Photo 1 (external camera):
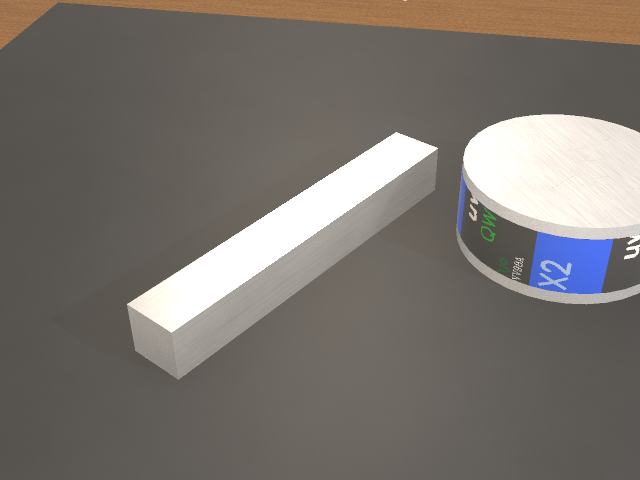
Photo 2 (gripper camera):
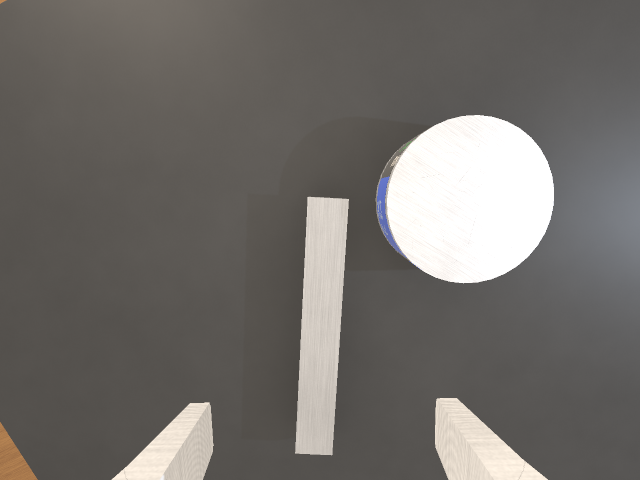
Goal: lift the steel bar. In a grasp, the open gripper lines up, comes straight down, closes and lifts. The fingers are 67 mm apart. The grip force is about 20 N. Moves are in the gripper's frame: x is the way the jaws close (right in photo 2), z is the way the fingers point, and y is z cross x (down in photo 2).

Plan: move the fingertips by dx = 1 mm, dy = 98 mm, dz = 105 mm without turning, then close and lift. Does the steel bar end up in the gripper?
No
